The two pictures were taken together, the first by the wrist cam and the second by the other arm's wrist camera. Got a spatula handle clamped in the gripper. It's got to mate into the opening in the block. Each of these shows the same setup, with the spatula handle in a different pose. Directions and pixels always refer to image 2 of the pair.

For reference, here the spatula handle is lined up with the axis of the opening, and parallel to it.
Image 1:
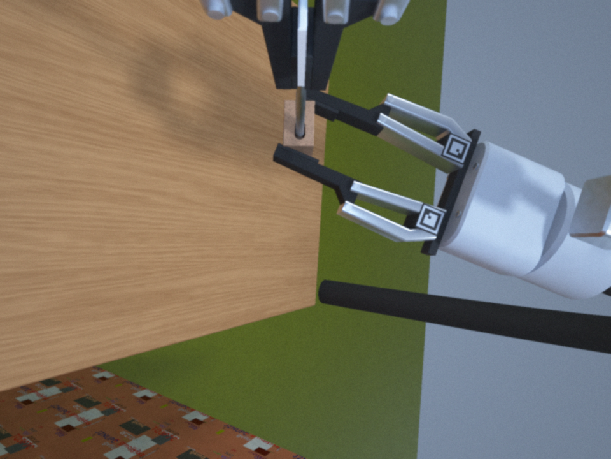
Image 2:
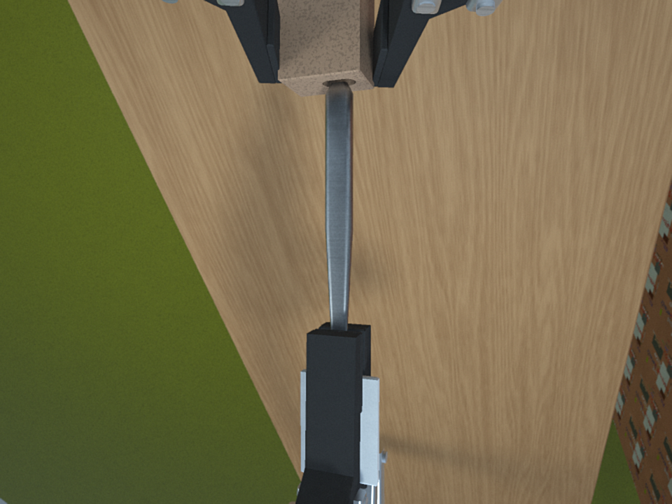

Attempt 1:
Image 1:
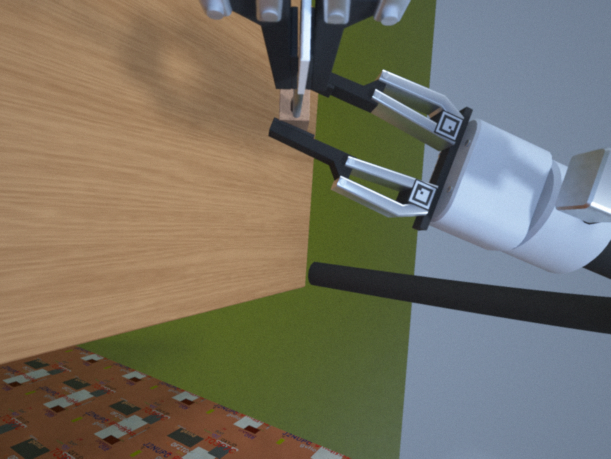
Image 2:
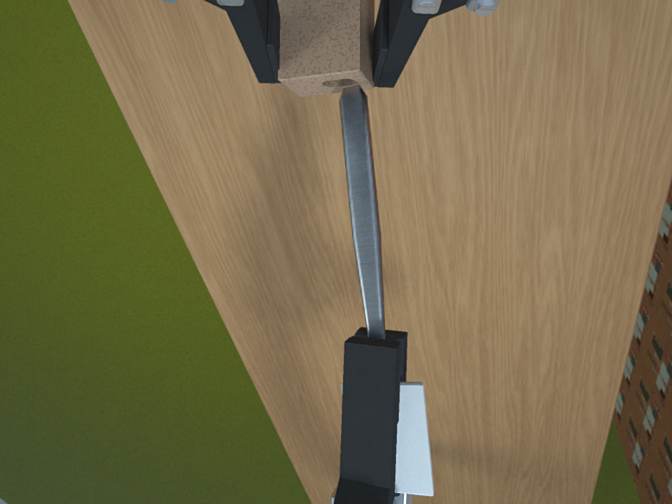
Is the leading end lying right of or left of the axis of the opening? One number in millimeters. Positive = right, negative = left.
+5

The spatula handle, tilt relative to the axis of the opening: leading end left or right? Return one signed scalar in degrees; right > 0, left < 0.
-6

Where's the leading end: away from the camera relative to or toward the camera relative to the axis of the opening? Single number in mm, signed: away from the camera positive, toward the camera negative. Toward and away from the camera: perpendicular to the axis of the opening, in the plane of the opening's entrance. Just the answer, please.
-2

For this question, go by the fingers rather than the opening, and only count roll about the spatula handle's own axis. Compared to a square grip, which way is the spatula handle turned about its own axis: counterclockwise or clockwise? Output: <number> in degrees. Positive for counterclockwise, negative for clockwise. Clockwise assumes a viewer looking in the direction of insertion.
0
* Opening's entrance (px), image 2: x=339, y=83
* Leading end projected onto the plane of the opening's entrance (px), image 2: x=351, y=81
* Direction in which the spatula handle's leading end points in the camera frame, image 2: [-0.10, -0.99, -0.02]

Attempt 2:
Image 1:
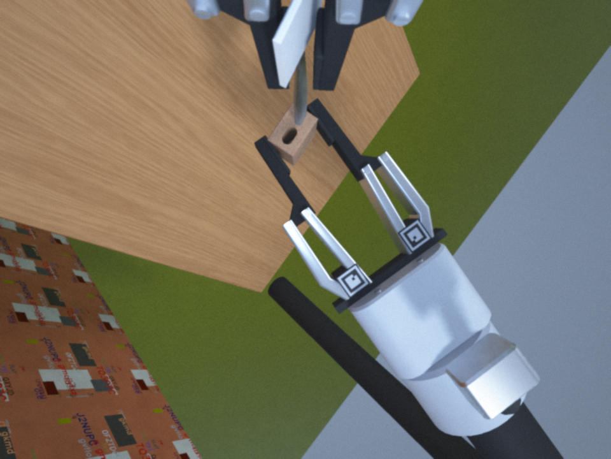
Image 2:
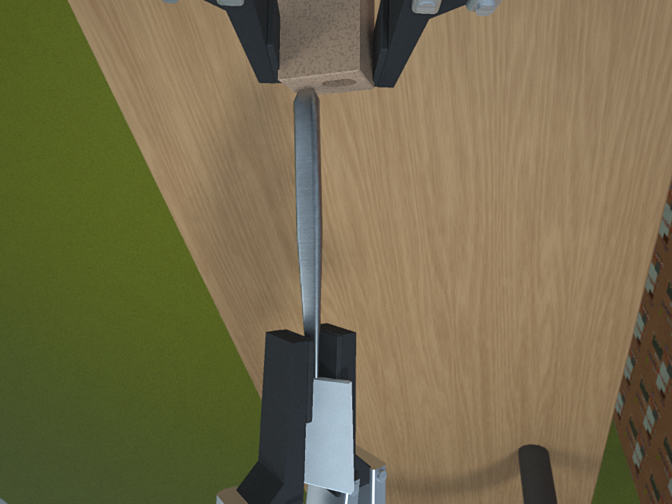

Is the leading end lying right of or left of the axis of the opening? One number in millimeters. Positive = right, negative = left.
-12

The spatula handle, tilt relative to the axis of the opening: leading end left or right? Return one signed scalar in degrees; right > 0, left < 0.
-1

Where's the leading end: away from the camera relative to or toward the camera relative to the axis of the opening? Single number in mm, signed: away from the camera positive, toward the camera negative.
+4

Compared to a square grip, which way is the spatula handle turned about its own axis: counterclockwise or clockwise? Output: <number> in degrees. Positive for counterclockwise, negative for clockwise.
-25
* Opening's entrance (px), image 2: x=339, y=83
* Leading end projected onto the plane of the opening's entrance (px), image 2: x=306, y=86
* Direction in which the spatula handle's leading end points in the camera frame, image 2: [-0.02, -1.00, 0.00]

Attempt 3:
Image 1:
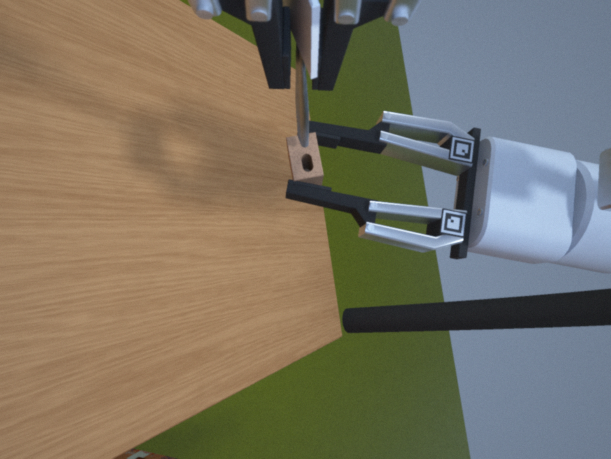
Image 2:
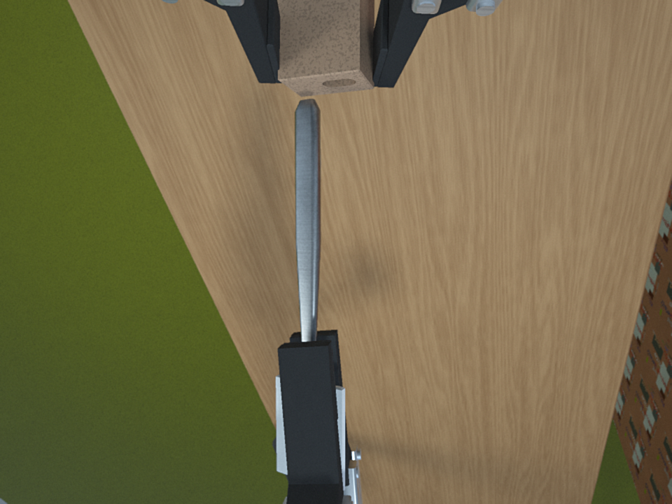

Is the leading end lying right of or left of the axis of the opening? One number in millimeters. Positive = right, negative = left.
-12

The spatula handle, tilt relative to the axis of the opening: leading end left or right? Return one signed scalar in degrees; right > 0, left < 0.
0

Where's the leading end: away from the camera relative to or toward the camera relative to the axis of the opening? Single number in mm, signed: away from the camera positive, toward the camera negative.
+5

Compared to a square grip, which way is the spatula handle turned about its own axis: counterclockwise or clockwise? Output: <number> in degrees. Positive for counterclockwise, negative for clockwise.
+22
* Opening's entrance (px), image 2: x=339, y=83
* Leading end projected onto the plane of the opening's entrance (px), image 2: x=307, y=87
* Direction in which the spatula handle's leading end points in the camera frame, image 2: [0.00, -1.00, -0.06]
